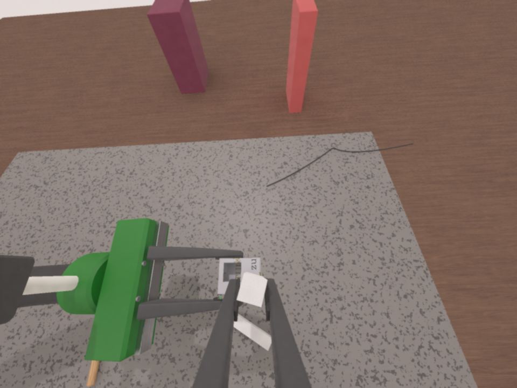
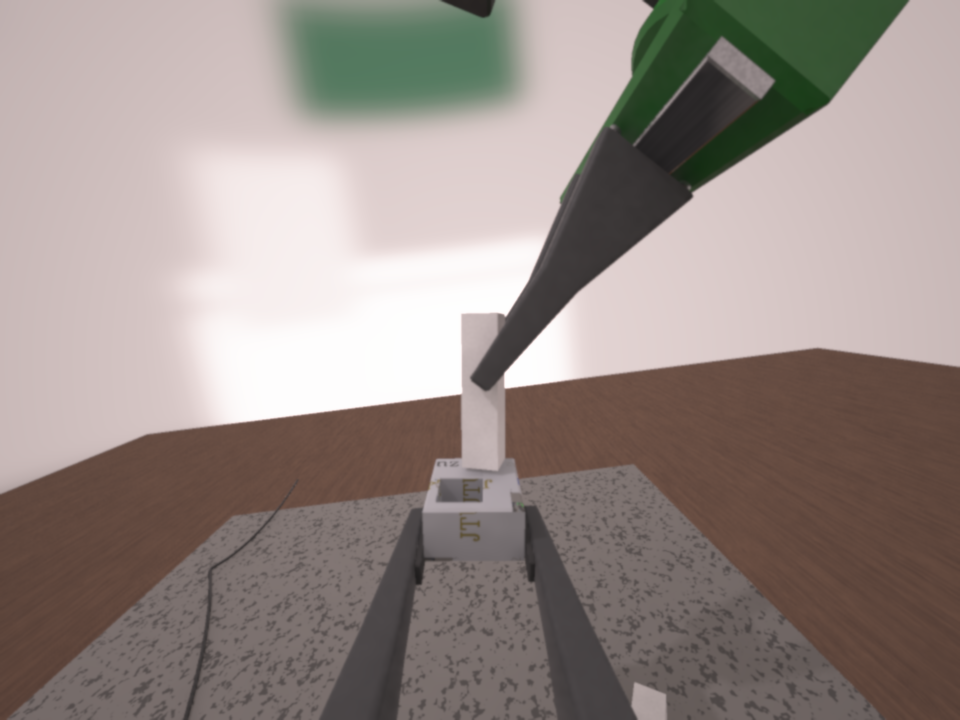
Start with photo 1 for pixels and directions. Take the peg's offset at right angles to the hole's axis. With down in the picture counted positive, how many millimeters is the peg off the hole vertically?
9.3 mm
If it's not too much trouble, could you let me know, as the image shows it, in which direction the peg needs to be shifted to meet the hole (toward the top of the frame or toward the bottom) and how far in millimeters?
Toward the top of the frame, 9.3 mm
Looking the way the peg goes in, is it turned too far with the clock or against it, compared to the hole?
With it
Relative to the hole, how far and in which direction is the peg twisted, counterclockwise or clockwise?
It's twisted 15° clockwise.
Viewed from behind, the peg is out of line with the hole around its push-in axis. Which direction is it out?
Clockwise
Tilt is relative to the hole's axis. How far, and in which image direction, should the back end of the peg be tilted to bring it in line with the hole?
6° to the left
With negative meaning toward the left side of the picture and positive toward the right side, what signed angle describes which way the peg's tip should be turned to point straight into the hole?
+6°
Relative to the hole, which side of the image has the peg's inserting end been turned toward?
Left
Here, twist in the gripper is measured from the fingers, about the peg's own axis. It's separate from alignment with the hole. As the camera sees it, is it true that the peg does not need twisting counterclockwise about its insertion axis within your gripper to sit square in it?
No
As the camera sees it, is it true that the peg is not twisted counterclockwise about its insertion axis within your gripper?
Yes
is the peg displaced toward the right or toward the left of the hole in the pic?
toward the right
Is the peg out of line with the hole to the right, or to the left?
right
